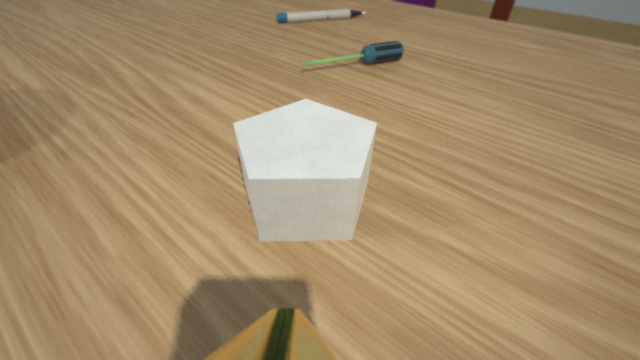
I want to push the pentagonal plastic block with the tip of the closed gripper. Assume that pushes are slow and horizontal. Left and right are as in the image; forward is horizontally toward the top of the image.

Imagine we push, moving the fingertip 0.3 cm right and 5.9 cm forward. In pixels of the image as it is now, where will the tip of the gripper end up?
(303, 190)

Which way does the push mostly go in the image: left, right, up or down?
up

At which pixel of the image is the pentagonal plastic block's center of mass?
(306, 168)

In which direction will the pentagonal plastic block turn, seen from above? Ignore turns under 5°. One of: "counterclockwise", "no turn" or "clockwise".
no turn

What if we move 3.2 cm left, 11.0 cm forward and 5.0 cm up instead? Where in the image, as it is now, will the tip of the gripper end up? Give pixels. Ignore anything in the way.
(232, 45)
